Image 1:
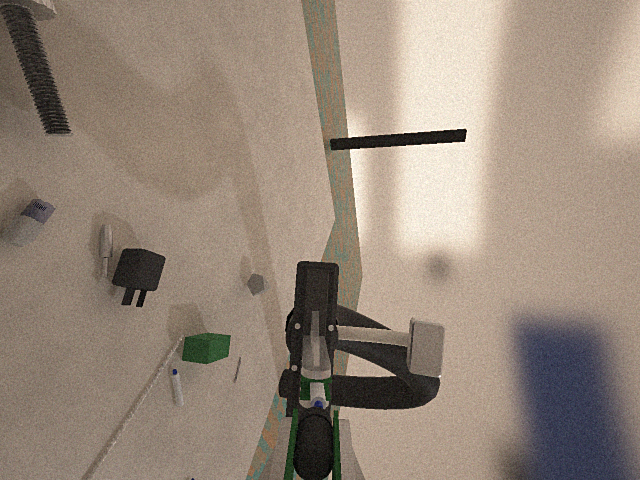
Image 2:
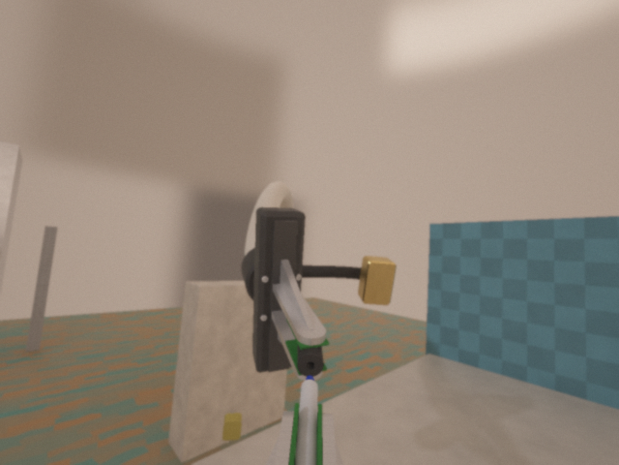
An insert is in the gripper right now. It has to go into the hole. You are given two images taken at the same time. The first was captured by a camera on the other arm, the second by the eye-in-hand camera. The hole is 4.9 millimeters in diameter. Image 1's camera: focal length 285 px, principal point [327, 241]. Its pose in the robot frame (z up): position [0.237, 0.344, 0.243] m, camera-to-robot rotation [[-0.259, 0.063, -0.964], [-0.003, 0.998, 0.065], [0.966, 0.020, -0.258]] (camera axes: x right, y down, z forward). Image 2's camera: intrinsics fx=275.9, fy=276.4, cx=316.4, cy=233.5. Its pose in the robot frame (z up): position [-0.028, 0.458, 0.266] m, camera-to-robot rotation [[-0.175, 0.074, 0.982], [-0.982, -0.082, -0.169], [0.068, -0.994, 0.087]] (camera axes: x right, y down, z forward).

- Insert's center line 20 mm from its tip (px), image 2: [308, 414]
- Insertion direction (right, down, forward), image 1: [0.01, -0.03, -1.00]
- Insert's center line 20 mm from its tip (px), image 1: [317, 391]
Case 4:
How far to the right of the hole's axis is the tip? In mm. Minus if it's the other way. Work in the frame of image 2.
-0.7
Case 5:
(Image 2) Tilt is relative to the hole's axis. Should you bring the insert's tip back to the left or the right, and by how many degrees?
The left, 4°
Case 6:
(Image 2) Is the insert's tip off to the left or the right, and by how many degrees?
The right, 4°
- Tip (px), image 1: [318, 409]
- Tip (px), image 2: [309, 379]
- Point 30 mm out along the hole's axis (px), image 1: [316, 389]
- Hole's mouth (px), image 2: [310, 365]
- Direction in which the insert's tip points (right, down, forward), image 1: [0.07, -0.09, -0.99]
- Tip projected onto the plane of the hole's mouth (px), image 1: [318, 425]
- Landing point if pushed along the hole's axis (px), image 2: [309, 363]
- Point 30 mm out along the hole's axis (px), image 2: [312, 411]
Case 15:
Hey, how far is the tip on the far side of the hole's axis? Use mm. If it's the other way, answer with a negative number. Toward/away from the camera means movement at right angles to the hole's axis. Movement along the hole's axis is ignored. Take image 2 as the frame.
-1.5
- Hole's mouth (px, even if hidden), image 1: [315, 423]
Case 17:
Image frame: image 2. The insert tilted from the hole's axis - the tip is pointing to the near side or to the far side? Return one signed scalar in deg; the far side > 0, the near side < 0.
-3
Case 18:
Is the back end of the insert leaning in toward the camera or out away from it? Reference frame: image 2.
away
